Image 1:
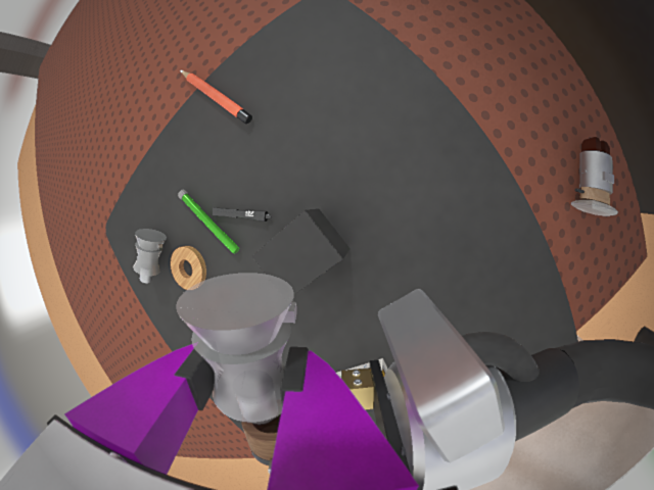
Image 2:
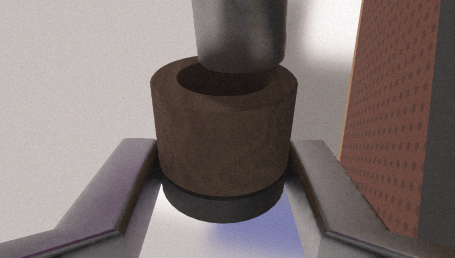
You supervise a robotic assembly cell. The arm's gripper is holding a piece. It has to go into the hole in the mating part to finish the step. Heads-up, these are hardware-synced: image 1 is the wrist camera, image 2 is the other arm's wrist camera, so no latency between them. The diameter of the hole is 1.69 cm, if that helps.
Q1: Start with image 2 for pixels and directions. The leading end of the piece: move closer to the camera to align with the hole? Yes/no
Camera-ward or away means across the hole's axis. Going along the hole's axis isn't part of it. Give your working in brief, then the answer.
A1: Image 2: tip at [241, 58], hole at [224, 76]
Image 1: tip at [259, 410], hole at [270, 418]
Let g be the gap along the axis, d the offset away from image 2's camera, and s the offset to the right in image 2
s ≈ 3.1 mm
In image 2 it looks 3.4 mm out along the axis: 0.93 g + 0.37 d - 0.01 s = 3.4
In image 1 it looks -4.0 mm across the axis (right is positive): -0.94 d + 0.34 s = -4.0
Solving: g = 1.6 mm, d = 5.4 mm
=> Yes
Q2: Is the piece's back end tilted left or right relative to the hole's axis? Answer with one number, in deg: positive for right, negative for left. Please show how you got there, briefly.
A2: Tip at [241, 58]
10 mm back along its center line: [239, 2]
If it were straight, that would be at [243, 2]
The difference has a component of 4.4 px left
At about 5.75 px/mm, that's 4.4 / 5.75 = 0.8 mm
Its back end leans asin(0.8 / 10) = 5° that way, so its tip points right
=> -5
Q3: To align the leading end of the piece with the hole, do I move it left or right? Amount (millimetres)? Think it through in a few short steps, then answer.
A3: Tip at [241, 58], hole at [224, 76]
Gap along the axis ≈ 1.5 mm
Pushed straight in, it lands at [241, 66]
Its miss has a component of 17.0 px right
Scale that way ≈ 5.4 px/mm
Offset = 17.0 / 5.4 = 3.1 mm
=> Left, 3.1 mm
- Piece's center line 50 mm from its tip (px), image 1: [238, 319]
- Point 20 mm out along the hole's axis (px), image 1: [264, 387]
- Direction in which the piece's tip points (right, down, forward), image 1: [0.00, 0.96, 0.28]
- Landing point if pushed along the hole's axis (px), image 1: [260, 412]
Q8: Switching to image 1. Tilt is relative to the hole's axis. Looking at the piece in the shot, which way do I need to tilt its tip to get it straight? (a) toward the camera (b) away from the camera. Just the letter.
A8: a
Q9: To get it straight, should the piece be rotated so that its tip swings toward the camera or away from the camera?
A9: Toward the camera
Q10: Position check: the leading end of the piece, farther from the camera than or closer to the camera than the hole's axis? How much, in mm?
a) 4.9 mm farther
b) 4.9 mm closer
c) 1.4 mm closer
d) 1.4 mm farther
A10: a
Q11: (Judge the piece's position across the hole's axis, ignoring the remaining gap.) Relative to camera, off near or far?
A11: Far
